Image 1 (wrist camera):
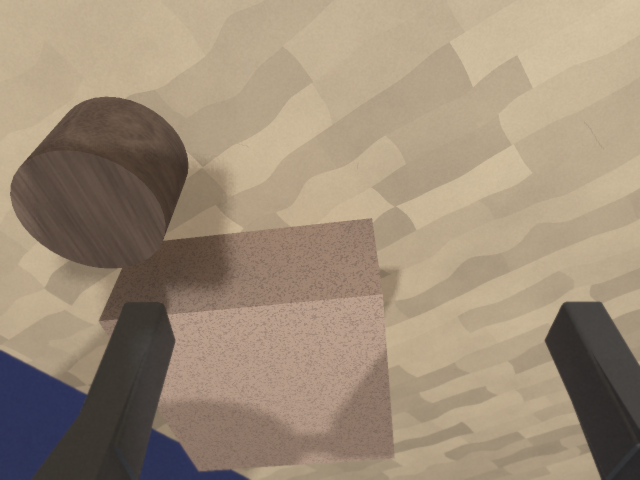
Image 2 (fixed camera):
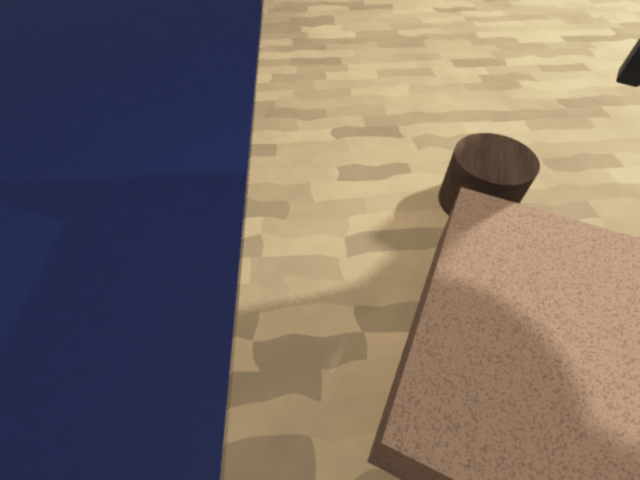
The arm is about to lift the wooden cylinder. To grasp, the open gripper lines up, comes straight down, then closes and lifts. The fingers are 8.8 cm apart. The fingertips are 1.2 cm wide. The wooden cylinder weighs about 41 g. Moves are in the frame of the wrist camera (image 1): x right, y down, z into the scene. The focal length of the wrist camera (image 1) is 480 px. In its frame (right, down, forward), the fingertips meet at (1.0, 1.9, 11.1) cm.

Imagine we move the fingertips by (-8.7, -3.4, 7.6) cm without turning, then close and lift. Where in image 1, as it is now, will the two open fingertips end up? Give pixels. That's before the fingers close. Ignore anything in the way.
(9, 200) and (235, 200)

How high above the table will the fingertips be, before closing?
1.0 cm

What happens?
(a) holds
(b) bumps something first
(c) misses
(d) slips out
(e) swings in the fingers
a

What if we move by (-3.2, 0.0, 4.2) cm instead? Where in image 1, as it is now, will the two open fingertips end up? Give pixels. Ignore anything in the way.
(109, 298) and (386, 297)

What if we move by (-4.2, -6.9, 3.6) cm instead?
(68, 76) and (356, 76)

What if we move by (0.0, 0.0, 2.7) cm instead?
(199, 306) and (506, 305)

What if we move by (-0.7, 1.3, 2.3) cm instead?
(172, 353) and (488, 352)

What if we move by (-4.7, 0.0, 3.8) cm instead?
(56, 300) and (341, 299)

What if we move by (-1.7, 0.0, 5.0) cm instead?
(165, 296) and (428, 296)

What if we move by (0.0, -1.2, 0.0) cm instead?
(170, 269) and (551, 268)

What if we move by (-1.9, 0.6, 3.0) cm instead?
(138, 325) and (438, 324)
